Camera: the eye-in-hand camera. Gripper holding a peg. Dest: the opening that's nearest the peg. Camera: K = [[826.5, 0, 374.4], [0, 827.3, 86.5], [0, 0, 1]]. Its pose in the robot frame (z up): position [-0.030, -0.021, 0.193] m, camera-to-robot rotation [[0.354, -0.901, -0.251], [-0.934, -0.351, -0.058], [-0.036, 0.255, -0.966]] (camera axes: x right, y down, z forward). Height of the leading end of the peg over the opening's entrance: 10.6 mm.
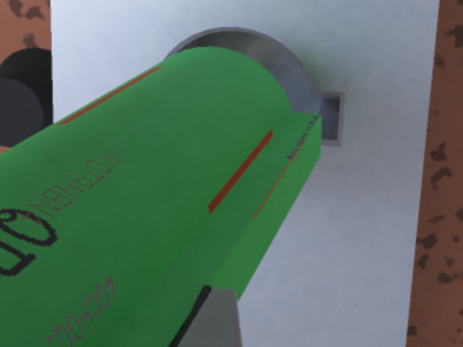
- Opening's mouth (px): (233, 110)
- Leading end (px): (214, 127)
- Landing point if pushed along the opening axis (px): (226, 110)
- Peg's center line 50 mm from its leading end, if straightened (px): (121, 253)
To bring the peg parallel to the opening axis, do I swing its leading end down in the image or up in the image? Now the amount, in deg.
Up, 0.8°
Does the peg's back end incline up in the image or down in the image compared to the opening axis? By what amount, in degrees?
Up, 0.8°
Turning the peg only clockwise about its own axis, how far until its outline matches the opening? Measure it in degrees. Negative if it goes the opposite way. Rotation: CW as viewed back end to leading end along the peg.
2.5
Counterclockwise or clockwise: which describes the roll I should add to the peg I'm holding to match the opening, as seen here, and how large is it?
Clockwise, 2.5°.
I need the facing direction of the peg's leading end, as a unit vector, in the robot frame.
[0.02, -0.08, -1.00]
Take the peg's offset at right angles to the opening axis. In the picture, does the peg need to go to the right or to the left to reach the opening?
It needs to go to the right.
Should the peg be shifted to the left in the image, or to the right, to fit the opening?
It should be shifted to the right.
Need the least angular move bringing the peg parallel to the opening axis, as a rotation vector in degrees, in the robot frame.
[5, 1, 0]
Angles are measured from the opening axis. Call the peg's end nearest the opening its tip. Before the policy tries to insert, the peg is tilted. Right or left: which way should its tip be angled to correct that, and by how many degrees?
Left, 4.7 degrees
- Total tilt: 4.8°
